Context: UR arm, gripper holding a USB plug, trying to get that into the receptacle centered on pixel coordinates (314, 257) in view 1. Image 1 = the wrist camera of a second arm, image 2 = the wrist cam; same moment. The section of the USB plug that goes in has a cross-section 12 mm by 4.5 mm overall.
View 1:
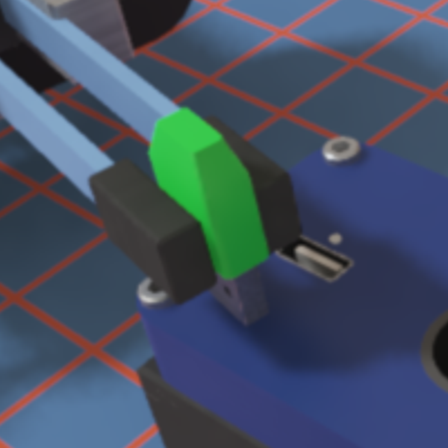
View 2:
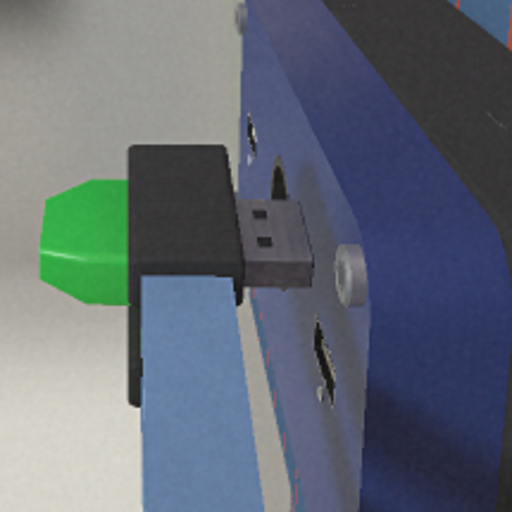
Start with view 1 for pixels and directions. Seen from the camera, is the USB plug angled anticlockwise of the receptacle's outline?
No
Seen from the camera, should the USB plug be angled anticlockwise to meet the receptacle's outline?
Yes
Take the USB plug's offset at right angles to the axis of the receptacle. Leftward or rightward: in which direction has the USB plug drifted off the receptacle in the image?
Leftward
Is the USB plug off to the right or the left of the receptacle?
It's off to the left.
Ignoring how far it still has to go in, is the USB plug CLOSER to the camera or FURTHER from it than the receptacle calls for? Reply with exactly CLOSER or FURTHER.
CLOSER
